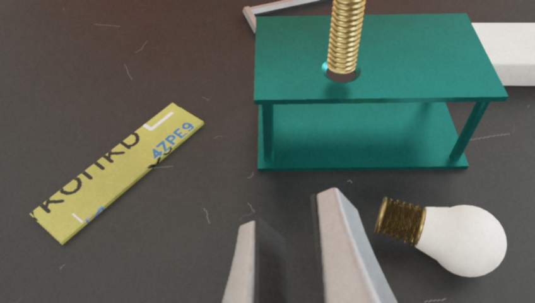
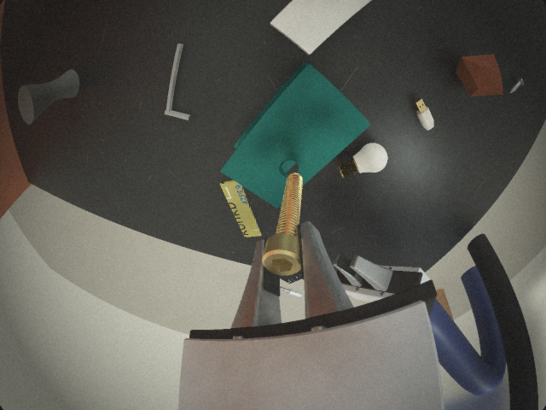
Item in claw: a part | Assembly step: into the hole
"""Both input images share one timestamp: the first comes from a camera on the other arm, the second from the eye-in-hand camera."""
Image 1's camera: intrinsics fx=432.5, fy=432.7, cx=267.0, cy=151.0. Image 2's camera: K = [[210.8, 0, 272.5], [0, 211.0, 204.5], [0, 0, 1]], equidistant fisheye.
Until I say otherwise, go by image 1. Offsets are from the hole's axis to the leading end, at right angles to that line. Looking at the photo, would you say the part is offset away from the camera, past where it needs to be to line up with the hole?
No

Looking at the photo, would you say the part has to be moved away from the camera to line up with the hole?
Yes

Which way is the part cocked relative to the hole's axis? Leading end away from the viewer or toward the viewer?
toward

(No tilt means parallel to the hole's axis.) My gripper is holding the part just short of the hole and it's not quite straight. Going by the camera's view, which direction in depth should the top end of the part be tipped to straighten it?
Toward the camera
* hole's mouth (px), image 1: (341, 69)
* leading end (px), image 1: (341, 66)
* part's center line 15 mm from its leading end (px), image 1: (345, 33)
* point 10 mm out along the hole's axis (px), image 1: (344, 51)
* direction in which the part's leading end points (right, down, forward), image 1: [0.01, 0.71, 0.70]
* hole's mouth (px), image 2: (290, 168)
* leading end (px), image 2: (295, 179)
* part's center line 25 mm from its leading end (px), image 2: (292, 198)
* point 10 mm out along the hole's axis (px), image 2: (290, 175)
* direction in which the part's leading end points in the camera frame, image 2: [0.16, -0.59, 0.79]
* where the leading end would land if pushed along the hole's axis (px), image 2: (294, 174)
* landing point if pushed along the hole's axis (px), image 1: (339, 79)
